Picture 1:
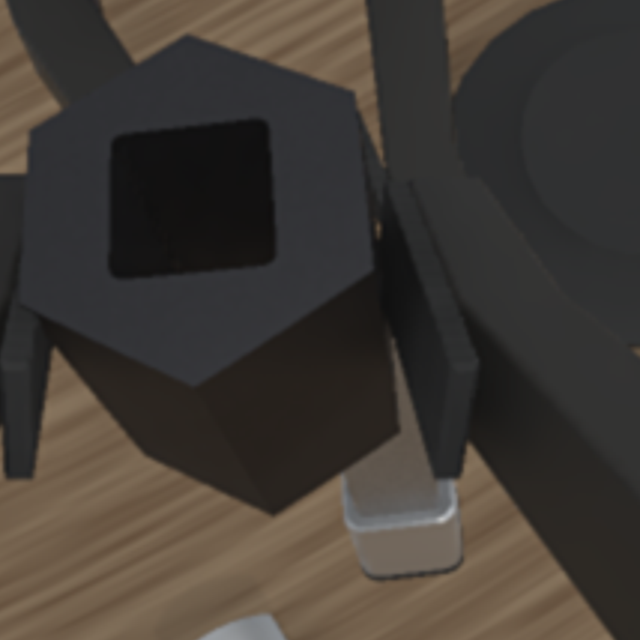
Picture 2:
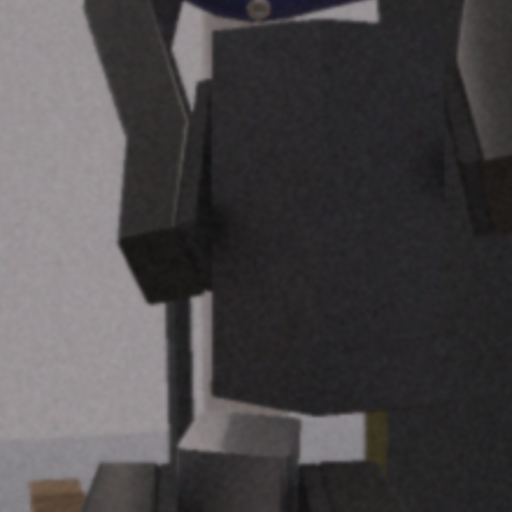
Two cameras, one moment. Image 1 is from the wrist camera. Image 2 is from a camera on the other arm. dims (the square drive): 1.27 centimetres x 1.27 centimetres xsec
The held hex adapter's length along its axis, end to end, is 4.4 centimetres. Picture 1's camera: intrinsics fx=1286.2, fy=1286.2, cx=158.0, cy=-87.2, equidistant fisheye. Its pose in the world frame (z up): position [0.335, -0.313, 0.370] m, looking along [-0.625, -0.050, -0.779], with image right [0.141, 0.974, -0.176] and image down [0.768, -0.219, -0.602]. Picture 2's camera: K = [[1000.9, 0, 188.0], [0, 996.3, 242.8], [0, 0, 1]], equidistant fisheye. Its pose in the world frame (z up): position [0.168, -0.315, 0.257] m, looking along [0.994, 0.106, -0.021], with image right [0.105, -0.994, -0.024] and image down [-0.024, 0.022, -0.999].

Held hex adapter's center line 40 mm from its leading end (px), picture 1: [199, 219]
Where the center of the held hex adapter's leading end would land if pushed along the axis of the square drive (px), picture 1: [272, 388]
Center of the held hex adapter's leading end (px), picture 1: [268, 378]
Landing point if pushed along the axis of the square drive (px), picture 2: [329, 407]
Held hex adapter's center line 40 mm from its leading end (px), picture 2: [332, 68]
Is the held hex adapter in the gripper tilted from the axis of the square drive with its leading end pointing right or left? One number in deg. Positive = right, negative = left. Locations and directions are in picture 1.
0
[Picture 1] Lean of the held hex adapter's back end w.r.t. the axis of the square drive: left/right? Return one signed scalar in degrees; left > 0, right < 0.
0
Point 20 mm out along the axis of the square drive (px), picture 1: [325, 198]
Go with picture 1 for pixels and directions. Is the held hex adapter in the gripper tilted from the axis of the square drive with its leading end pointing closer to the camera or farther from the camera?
Farther
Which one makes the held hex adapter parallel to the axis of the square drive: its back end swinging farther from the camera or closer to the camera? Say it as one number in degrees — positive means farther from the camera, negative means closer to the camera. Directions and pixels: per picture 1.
7
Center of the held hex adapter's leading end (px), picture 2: [330, 388]
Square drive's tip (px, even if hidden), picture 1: [350, 293]
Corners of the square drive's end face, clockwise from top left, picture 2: [201, 409], [302, 418], [287, 458], [176, 447]
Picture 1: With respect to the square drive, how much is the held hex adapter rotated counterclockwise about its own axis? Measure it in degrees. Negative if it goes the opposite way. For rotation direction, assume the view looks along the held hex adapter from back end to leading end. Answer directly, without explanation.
0
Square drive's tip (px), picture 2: [242, 432]
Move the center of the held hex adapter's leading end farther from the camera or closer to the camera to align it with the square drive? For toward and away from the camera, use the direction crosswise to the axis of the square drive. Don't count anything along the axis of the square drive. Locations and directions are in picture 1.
Farther
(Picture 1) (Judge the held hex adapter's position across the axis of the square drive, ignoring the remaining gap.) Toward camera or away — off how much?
8 mm toward the camera.
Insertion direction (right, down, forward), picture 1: [0.24, 0.71, 0.66]
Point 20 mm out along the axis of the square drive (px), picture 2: [245, 267]
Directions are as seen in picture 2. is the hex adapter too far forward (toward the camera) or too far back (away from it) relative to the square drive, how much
too far back, 10 mm
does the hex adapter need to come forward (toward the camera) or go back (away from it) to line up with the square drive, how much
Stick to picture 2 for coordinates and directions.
forward, 10 mm
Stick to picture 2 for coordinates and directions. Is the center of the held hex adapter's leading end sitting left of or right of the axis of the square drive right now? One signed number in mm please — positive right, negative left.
11
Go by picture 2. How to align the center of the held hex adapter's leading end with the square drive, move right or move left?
Left
